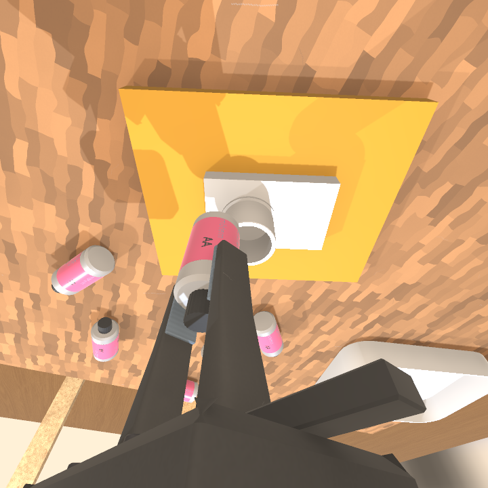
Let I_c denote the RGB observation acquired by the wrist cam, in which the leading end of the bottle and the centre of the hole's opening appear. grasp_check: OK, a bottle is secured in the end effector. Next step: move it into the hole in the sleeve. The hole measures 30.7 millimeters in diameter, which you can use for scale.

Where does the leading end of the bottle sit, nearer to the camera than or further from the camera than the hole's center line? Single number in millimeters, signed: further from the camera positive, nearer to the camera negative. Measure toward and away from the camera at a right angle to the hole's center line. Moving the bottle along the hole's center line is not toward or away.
-11.5
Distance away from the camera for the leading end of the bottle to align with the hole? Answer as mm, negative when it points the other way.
11.5
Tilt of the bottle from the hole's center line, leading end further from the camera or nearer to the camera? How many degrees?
0°
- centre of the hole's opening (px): (247, 245)
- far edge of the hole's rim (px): (245, 263)
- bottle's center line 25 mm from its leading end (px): (212, 256)
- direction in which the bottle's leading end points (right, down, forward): [0.02, -0.62, 0.78]
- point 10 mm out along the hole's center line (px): (247, 255)
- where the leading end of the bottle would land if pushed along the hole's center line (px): (217, 228)
